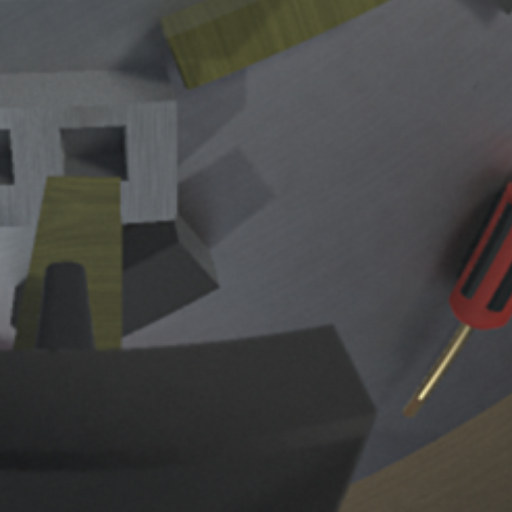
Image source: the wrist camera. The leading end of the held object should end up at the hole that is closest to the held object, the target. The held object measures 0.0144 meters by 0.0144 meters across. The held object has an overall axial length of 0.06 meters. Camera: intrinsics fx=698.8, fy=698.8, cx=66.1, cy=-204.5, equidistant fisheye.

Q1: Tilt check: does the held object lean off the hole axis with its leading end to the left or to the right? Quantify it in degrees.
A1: right, 3°
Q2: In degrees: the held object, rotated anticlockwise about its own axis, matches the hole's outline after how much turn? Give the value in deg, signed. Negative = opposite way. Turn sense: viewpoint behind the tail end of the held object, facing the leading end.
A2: 2
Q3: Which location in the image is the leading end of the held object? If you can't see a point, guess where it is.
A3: (84, 204)
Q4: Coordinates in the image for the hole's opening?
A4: (94, 155)
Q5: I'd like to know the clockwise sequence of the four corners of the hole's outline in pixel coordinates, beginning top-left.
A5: (59, 128), (127, 125), (128, 180), (62, 183)
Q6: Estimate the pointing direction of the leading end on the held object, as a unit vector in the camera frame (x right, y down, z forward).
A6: [0.07, 0.02, 1.00]
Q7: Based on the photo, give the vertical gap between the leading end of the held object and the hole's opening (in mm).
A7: 20.5 mm
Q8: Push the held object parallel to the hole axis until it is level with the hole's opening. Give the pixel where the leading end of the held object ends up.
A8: (83, 156)
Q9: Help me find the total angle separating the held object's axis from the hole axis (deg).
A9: 3°
